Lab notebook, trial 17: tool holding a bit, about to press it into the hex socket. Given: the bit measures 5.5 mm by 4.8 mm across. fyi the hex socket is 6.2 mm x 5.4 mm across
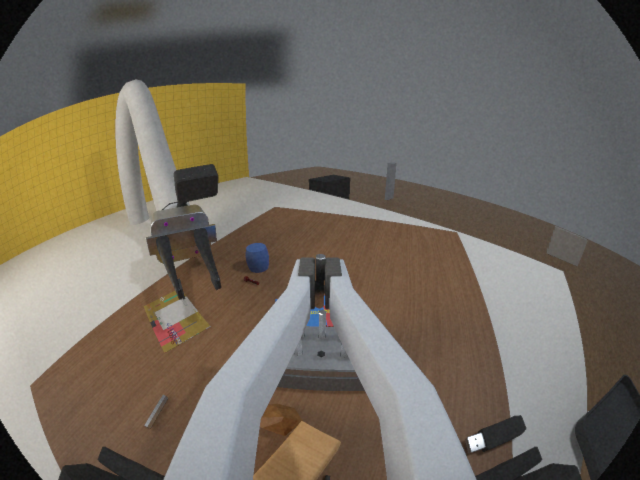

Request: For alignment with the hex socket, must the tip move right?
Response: Yes

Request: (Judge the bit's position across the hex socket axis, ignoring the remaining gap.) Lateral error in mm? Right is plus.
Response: -1 mm

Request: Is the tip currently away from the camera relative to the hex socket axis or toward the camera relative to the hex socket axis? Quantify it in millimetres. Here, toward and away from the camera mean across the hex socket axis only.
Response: Away, 1 mm

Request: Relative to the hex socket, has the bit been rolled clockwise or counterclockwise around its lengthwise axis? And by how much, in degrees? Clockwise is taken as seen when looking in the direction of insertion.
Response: Unclear from this view: somewhere between 15.0 degrees clockwise and 21.0 degrees counterclockwise. A closer look or another angle would help.
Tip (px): [319, 305]
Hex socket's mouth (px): [321, 353]
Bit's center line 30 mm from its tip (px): [320, 259]
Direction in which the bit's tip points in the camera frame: [-0.02, 0.90, 0.43]
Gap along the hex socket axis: 45 mm
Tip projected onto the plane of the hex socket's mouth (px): [319, 352]
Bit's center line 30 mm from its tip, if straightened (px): [319, 259]
